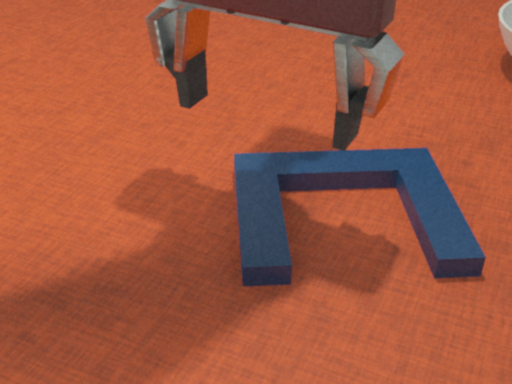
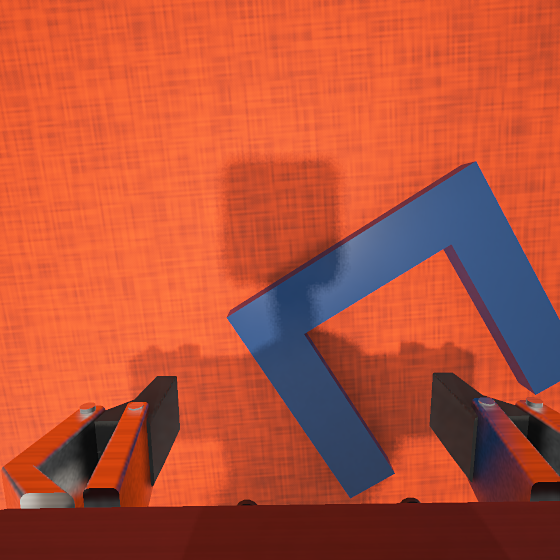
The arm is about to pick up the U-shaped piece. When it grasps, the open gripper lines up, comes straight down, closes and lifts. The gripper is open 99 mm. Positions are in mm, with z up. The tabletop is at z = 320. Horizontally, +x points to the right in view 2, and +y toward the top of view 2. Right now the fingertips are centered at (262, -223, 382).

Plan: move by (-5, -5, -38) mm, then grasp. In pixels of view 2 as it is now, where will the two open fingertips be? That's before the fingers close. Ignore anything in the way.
(188, 375) and (390, 372)

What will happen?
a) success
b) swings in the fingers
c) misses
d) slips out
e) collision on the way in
c

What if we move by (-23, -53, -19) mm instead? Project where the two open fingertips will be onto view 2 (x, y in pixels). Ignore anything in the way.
(143, 490) and (357, 487)

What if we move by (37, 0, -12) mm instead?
(273, 389) and (507, 386)
